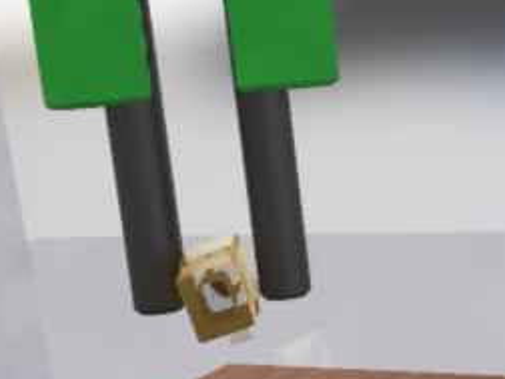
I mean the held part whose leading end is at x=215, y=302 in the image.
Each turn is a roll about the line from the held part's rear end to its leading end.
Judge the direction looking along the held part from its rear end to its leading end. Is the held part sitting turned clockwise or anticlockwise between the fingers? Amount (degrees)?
clockwise, 12.8°
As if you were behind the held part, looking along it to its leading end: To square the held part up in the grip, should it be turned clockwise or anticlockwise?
anticlockwise
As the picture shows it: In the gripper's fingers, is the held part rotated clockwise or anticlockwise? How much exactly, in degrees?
anticlockwise, 12.8°
